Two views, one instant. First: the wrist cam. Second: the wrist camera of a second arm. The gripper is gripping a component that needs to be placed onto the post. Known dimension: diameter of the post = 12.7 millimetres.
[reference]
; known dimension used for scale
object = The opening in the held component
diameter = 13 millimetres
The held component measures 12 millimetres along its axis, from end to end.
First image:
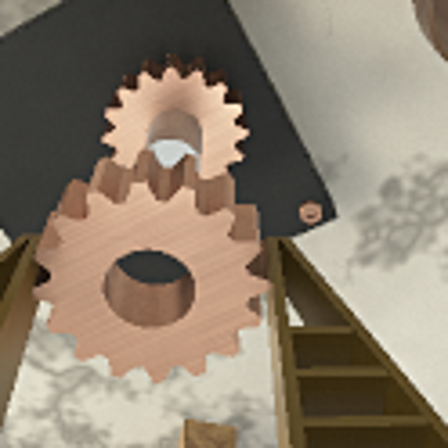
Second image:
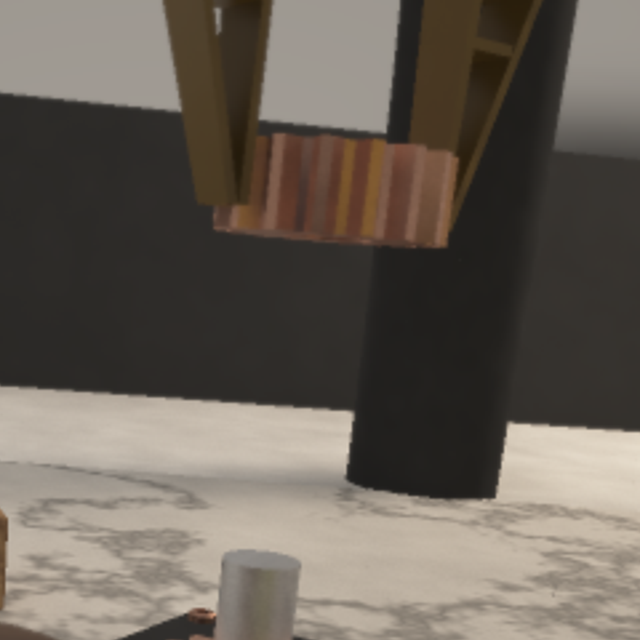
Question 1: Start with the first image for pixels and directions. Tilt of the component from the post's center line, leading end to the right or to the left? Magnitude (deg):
0 degrees

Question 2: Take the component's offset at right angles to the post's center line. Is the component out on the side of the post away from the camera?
No
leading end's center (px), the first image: (154, 249)
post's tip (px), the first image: (170, 166)
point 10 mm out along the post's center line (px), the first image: (167, 186)
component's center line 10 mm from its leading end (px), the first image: (150, 283)
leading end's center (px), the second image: (327, 238)
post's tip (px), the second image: (261, 559)
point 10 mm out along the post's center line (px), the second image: (268, 498)
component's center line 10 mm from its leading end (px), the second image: (335, 164)
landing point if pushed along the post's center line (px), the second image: (288, 572)
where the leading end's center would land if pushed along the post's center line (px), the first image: (171, 132)

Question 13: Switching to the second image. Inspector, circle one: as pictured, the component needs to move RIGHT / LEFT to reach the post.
Left

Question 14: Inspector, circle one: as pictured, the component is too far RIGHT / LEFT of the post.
Right
